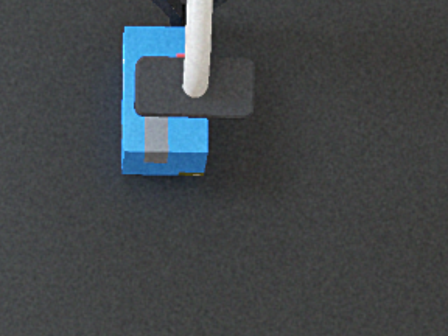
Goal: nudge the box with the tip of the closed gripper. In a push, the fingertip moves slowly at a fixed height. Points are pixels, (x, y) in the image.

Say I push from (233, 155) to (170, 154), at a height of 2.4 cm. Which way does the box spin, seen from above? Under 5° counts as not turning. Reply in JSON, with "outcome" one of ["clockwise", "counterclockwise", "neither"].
{"outcome": "clockwise"}
